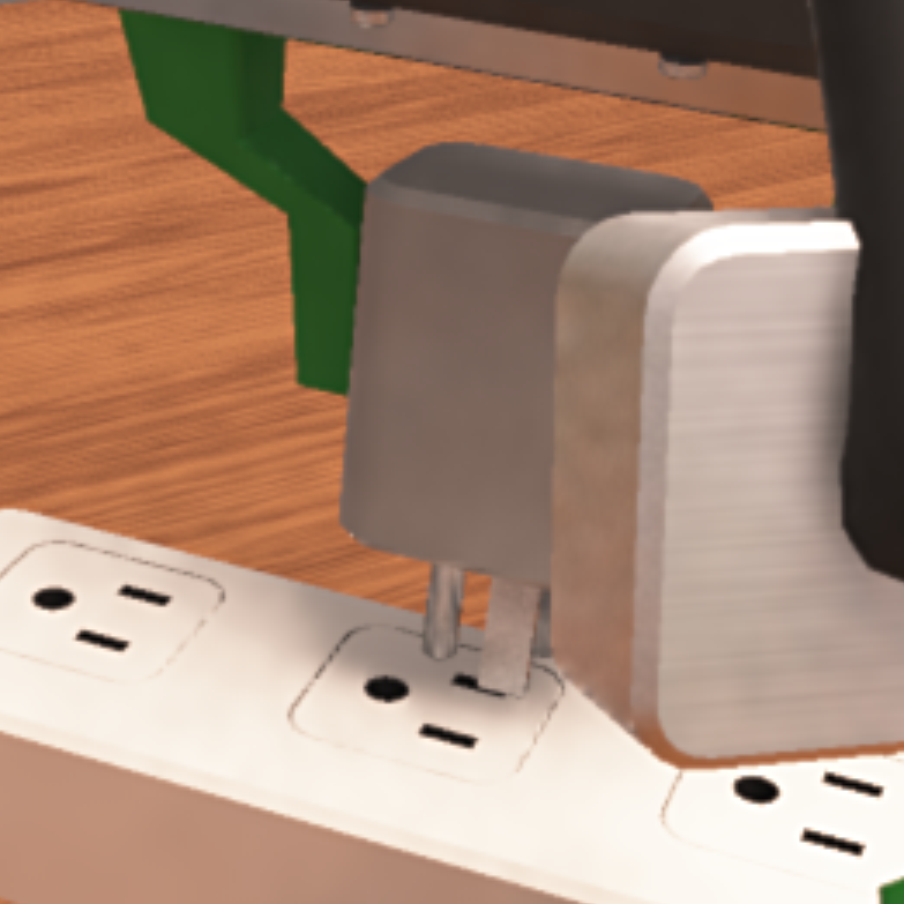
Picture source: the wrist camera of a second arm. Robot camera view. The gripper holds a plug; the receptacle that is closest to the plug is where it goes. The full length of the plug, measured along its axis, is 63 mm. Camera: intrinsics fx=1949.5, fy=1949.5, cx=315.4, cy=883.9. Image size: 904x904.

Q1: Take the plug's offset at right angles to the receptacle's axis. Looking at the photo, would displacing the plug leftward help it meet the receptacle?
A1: Yes
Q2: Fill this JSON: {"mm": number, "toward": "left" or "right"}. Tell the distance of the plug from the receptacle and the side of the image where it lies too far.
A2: {"mm": 6.4, "toward": "right"}
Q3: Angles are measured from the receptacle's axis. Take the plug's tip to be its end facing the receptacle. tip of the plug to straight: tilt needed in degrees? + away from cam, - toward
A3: +7°
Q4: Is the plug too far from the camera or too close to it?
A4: Too far from the camera, by 6.3 mm.
